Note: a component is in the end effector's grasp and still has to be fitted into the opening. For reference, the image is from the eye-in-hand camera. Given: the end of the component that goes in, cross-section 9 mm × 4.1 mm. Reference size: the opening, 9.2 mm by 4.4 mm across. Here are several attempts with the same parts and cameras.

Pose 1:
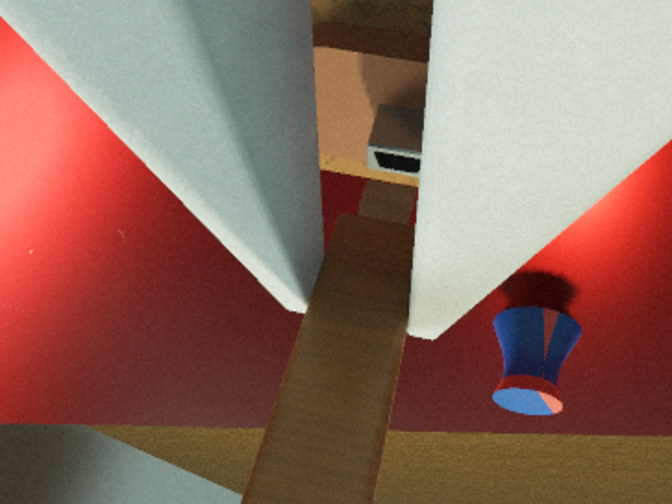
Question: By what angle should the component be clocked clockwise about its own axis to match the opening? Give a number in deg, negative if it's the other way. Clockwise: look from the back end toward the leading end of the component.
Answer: 0

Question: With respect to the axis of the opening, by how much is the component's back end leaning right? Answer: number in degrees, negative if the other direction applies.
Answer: 0

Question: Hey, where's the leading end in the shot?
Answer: (391, 190)

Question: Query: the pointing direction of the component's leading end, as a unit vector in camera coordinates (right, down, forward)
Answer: [0.23, -0.87, 0.43]

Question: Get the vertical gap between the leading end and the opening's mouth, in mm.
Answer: 6.1 mm

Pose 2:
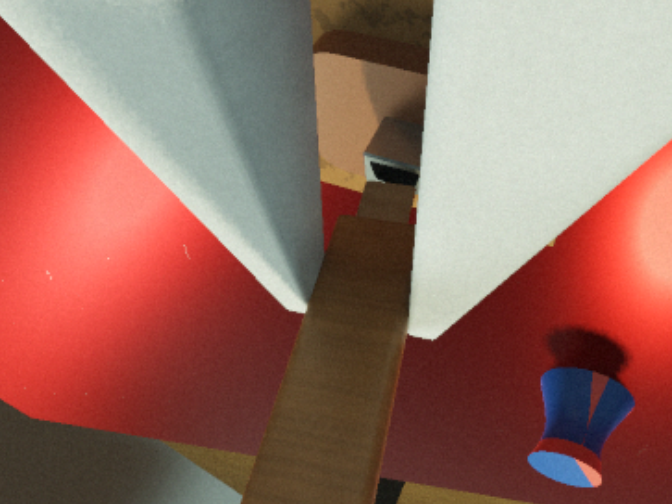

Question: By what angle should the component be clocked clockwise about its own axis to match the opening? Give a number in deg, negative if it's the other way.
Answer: -1

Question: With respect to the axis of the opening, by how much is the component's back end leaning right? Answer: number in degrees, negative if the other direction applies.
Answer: 11

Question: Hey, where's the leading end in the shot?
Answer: (391, 190)

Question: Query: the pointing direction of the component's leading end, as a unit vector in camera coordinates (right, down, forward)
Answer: [0.23, -0.87, 0.43]

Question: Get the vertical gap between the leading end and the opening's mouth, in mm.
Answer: 1.7 mm

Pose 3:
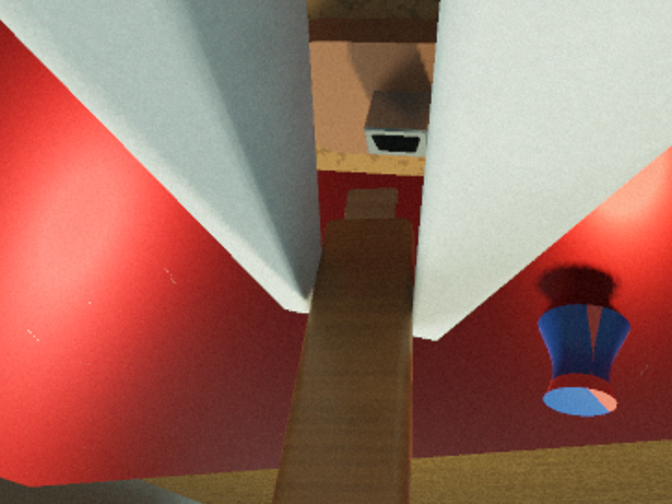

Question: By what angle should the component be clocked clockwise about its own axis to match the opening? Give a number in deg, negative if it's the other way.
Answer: 1

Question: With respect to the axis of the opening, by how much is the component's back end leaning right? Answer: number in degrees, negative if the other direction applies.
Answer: 5

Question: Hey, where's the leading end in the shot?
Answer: (373, 196)

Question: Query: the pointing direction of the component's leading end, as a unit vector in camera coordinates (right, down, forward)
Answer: [0.08, -0.81, 0.58]

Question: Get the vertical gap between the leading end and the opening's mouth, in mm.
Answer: 11.5 mm

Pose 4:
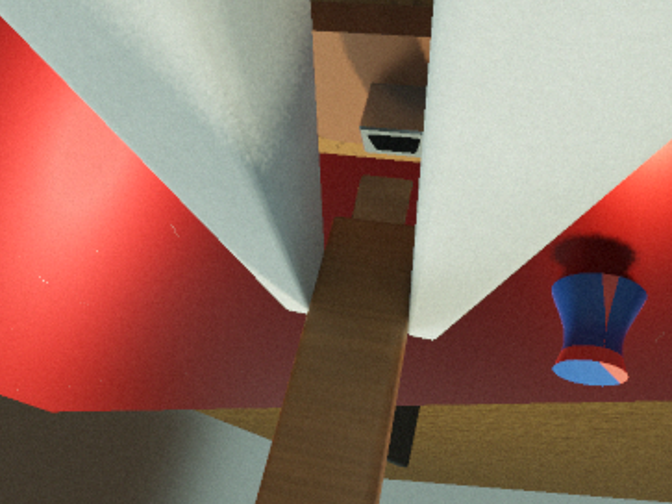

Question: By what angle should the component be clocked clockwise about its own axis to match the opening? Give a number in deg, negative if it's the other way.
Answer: 0

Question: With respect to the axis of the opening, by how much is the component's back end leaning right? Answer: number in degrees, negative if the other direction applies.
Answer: 1

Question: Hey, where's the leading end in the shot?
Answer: (388, 183)

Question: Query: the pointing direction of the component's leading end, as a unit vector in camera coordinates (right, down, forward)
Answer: [0.21, -0.94, 0.26]

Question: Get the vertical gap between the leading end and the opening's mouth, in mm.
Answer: 6.4 mm

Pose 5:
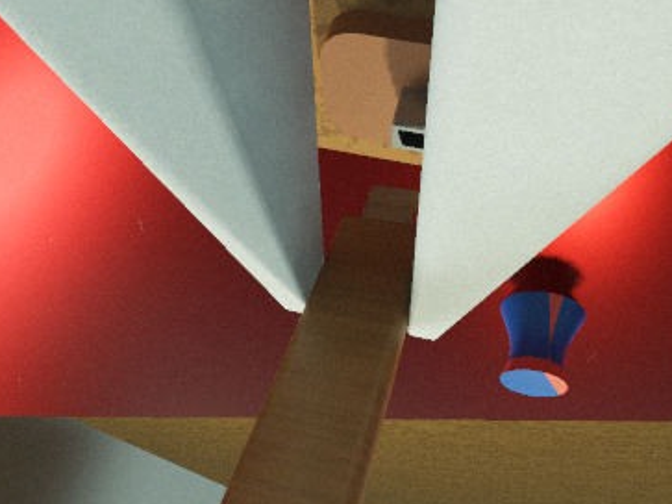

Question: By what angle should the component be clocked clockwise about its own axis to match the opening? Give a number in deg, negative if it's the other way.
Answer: 8

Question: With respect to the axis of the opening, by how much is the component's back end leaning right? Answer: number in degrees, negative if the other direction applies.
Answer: -3

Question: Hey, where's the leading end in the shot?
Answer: (397, 195)

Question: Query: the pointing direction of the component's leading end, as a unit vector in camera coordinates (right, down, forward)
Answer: [0.27, -0.82, 0.50]

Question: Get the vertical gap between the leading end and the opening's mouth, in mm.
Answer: 16.4 mm

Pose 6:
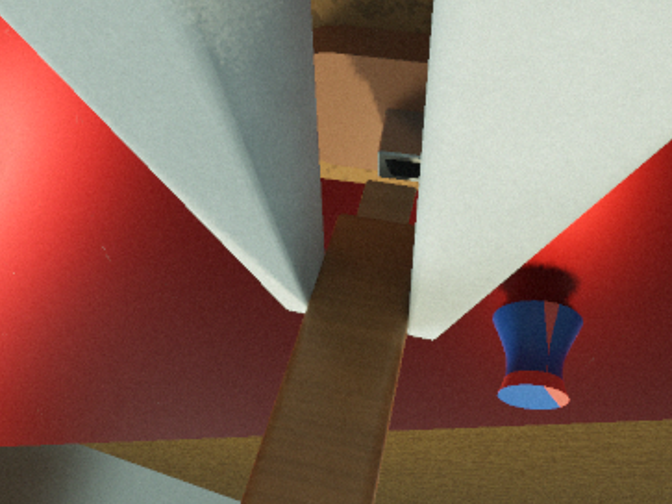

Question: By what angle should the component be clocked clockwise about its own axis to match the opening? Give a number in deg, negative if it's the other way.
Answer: 3

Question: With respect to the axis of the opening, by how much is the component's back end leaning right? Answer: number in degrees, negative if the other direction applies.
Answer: -4

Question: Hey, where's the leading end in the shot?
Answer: (391, 190)

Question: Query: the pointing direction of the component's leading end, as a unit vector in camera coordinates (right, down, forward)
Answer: [0.23, -0.87, 0.43]

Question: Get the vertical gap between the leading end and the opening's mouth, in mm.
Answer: 1.7 mm

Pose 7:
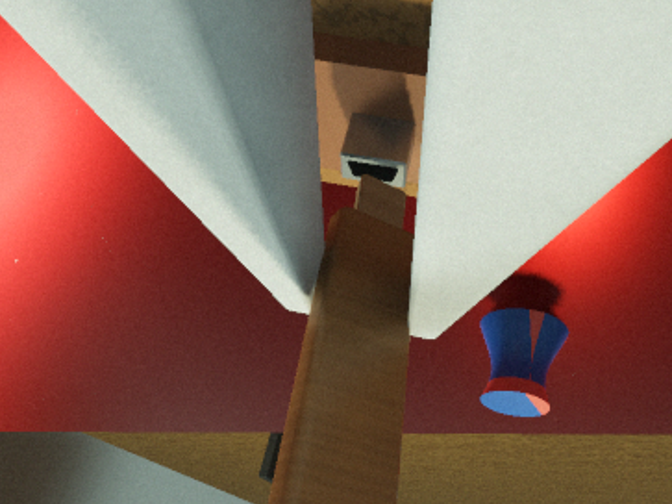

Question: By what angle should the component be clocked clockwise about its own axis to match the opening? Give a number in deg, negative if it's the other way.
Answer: -30

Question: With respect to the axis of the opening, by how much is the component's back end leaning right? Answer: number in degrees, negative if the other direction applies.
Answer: 5

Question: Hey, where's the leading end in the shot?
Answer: (380, 188)

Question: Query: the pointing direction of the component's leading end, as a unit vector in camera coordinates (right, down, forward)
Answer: [0.13, -0.89, 0.44]

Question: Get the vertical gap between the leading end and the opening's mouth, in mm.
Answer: 3.3 mm

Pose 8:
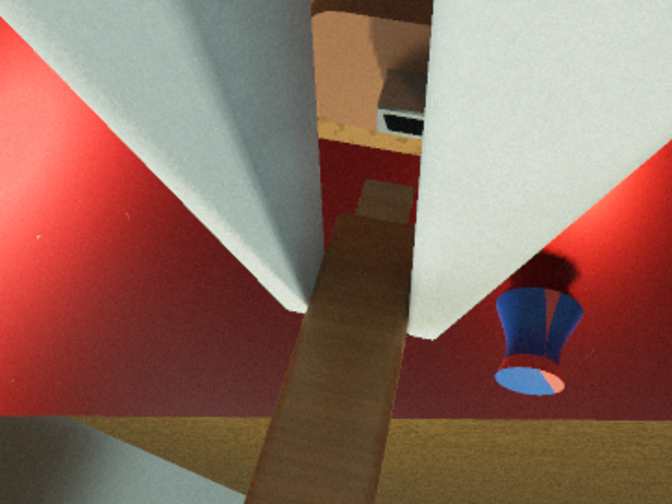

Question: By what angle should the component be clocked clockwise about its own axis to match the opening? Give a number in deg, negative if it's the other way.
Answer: 0

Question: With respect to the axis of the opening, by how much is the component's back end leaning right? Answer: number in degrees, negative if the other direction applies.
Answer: 1

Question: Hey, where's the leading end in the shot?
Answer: (390, 189)

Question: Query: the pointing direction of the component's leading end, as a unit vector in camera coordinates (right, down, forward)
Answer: [0.22, -0.88, 0.43]

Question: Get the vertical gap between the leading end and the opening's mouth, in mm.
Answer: 14.8 mm
